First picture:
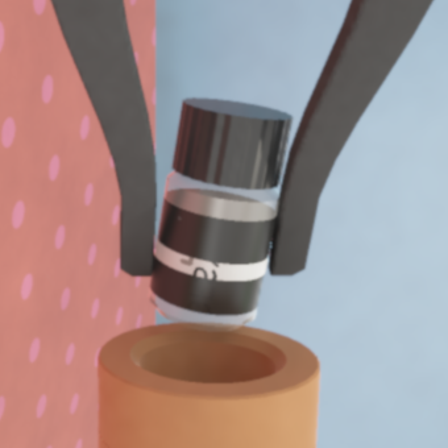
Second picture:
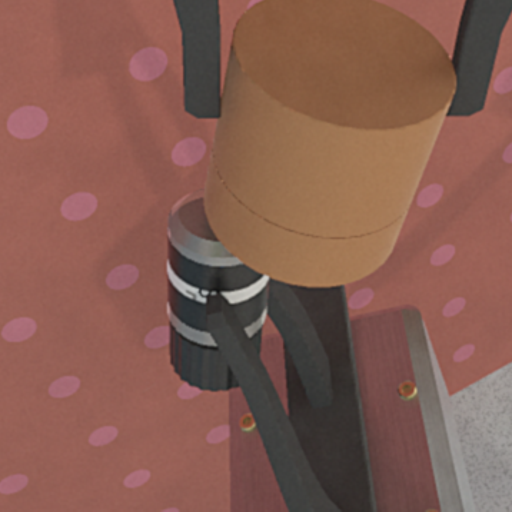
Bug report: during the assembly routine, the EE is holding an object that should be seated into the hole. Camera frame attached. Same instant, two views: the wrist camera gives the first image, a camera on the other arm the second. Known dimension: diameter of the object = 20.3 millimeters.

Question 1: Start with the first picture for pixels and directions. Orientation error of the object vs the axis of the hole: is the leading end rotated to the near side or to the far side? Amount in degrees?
far side, 4.8°
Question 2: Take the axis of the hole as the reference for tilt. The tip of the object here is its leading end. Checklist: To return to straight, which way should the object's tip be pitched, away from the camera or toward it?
The tip should be pitched 4.8° toward the camera.
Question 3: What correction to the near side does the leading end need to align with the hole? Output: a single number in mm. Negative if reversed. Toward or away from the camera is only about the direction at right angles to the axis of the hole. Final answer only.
14.9
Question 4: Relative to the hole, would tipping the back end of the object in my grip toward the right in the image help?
No
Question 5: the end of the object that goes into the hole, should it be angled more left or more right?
right
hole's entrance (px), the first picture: (207, 354)
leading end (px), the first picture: (200, 313)
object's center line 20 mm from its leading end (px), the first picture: (218, 211)
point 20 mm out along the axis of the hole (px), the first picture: (210, 240)
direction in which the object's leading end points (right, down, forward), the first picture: [-0.13, 0.94, 0.30]
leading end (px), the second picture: (221, 213)
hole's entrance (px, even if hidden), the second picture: (300, 208)
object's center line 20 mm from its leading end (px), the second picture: (217, 289)
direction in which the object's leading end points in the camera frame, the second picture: [0.04, -0.86, -0.51]
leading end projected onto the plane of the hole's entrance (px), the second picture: (223, 202)
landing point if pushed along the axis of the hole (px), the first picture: (199, 327)
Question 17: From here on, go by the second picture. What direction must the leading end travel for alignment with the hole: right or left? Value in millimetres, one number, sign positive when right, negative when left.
14.5
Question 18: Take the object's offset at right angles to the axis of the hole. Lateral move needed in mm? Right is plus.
14.5 mm
